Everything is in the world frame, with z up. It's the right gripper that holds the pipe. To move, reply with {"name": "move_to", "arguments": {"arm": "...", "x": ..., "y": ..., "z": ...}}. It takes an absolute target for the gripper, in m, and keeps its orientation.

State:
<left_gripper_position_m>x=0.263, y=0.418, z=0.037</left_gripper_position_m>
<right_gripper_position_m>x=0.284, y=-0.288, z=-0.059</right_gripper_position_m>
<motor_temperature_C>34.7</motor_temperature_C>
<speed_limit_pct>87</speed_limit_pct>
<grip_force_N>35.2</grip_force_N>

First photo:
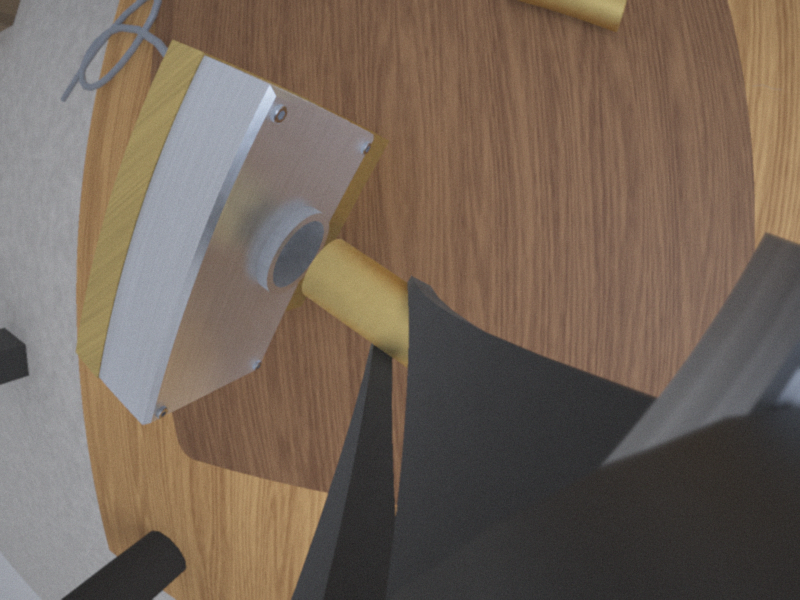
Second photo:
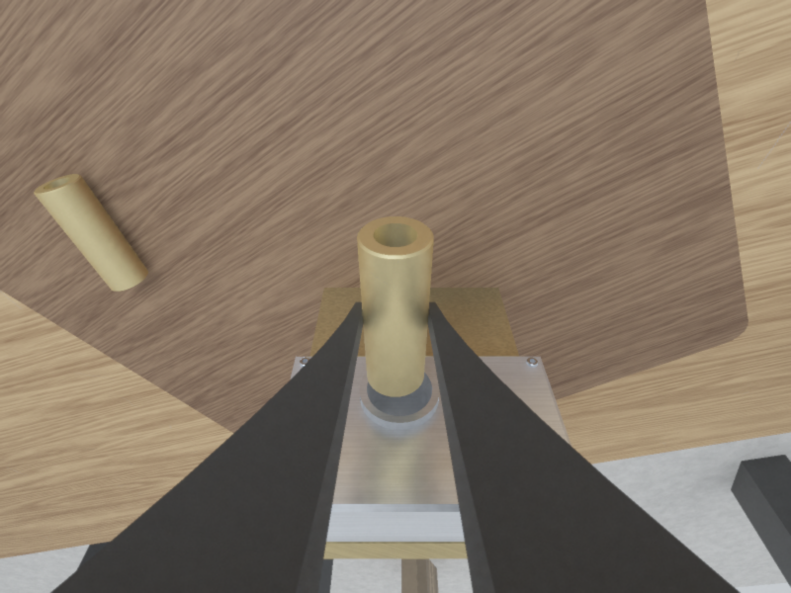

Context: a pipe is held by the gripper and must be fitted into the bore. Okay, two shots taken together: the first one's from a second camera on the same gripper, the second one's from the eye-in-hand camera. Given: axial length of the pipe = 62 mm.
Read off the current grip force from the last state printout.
35.2 N
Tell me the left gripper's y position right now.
0.418 m
